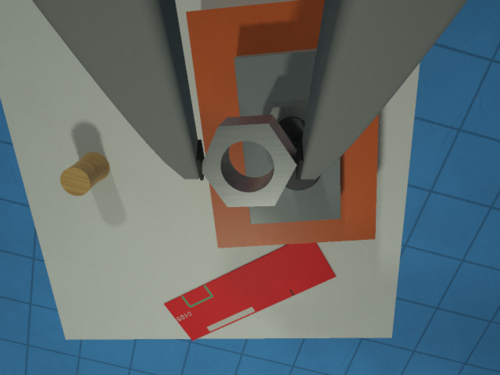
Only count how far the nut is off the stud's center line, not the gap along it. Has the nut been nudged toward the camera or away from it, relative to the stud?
Toward it
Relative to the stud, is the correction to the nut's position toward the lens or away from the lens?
Away from the lens
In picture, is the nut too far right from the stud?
No
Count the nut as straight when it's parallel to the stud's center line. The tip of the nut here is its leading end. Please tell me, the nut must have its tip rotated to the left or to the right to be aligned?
To the left.
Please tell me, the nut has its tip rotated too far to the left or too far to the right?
Too far to the right.
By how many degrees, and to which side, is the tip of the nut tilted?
5° to the right
